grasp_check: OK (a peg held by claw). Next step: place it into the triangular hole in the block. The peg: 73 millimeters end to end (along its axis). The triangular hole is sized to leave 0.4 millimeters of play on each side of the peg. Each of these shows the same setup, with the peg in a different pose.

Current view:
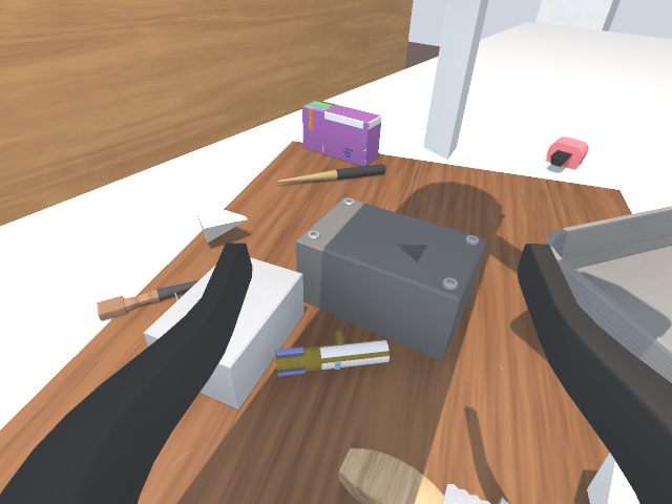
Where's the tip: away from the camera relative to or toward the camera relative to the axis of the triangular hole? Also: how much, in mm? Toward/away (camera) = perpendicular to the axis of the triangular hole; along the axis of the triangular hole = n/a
away, 4.1 mm
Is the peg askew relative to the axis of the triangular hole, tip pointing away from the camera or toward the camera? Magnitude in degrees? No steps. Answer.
0°
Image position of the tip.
(442, 151)
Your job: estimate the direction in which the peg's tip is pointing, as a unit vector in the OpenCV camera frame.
[-0.03, 0.79, 0.61]

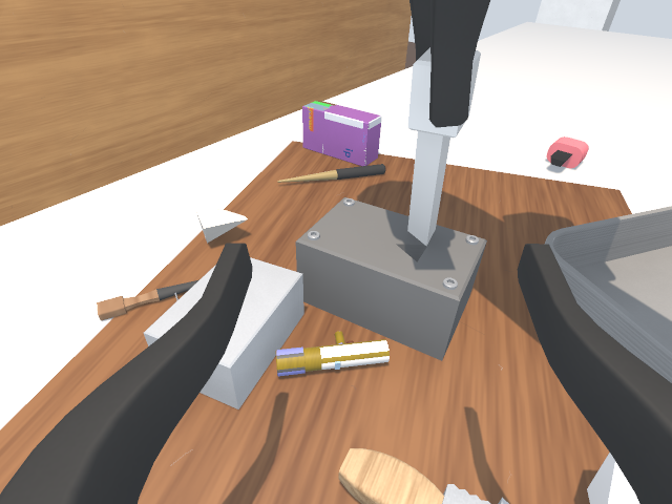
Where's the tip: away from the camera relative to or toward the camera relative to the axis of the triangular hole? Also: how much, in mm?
away, 10.7 mm
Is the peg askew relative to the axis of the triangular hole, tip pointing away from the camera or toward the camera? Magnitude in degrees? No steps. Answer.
away, 7°
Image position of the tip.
(423, 235)
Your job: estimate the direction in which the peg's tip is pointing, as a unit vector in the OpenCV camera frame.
[0.04, 0.73, 0.69]

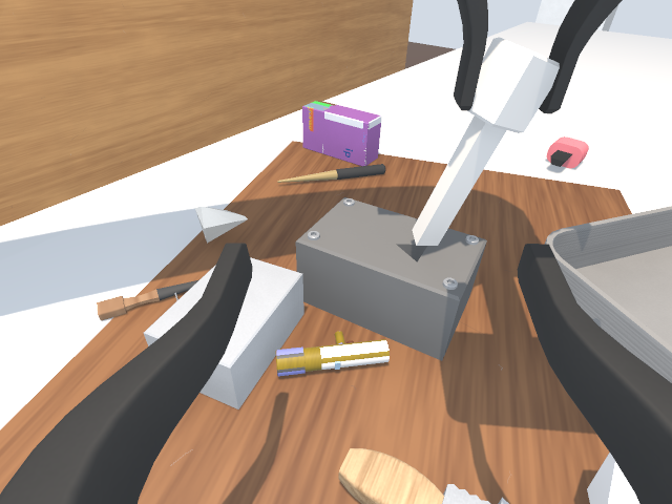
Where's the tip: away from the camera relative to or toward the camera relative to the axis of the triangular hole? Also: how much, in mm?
toward, 0.6 mm
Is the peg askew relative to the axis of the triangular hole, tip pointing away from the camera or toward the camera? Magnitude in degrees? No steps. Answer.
toward, 8°
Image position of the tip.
(422, 240)
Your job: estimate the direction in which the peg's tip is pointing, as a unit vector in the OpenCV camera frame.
[-0.34, 0.78, 0.52]

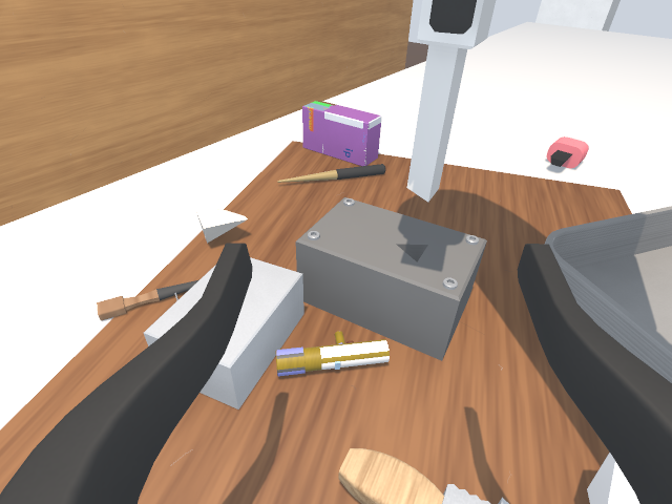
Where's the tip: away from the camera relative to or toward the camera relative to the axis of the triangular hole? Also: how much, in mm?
away, 0.1 mm
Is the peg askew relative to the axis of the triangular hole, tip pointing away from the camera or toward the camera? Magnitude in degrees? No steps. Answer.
0°
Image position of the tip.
(424, 192)
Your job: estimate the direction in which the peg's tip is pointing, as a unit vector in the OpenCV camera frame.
[-0.03, 0.80, 0.60]

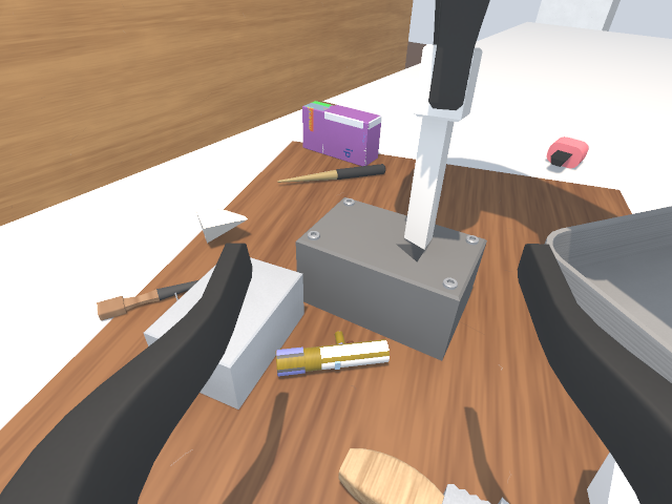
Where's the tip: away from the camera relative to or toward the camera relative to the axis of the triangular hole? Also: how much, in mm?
away, 4.8 mm
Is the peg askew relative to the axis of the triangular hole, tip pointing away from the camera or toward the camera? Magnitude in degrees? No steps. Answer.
toward, 10°
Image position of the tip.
(420, 241)
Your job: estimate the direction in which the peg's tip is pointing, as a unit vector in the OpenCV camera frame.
[-0.06, 0.88, 0.47]

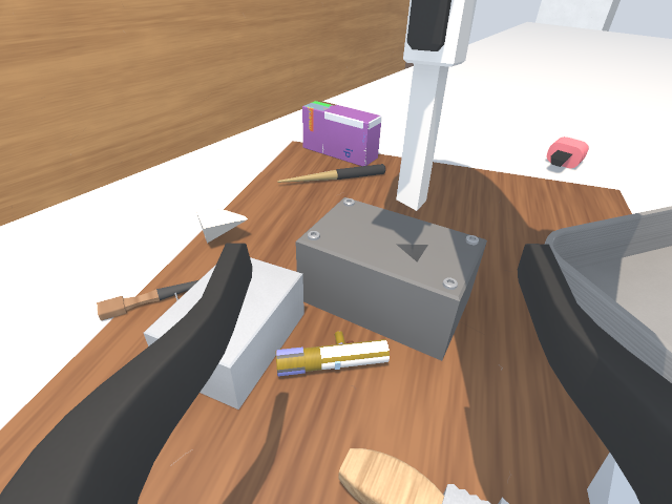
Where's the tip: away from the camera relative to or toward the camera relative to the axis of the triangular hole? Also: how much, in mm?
away, 4.8 mm
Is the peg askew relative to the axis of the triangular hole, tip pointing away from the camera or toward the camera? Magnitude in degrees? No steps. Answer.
toward, 7°
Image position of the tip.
(413, 203)
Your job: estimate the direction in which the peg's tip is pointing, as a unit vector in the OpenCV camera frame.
[-0.05, 0.86, 0.50]

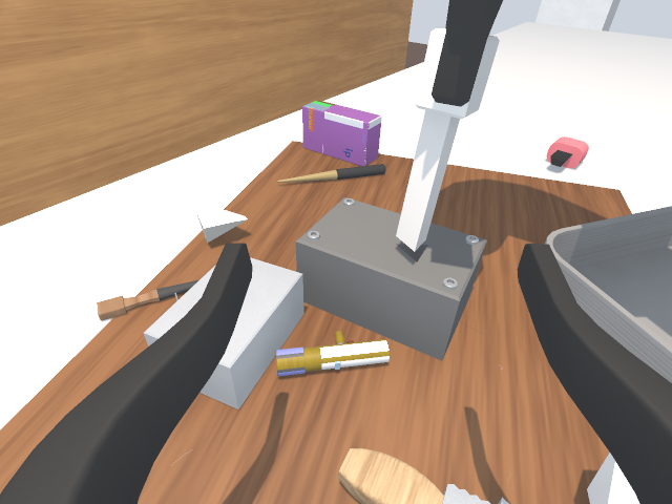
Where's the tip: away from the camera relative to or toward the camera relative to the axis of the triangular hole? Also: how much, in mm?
toward, 5.1 mm
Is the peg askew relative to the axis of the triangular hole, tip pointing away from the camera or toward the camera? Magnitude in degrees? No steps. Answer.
toward, 6°
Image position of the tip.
(412, 242)
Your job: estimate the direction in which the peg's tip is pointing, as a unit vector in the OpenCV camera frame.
[-0.12, 0.84, 0.53]

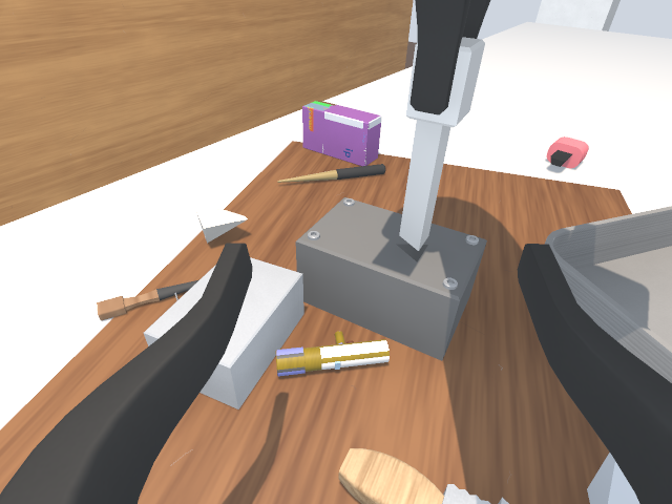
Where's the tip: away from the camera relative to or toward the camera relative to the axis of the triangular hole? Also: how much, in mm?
0.0 mm
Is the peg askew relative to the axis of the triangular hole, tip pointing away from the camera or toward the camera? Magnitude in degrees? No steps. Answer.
0°
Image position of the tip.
(415, 240)
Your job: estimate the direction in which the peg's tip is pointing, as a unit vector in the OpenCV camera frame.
[-0.03, 0.79, 0.61]
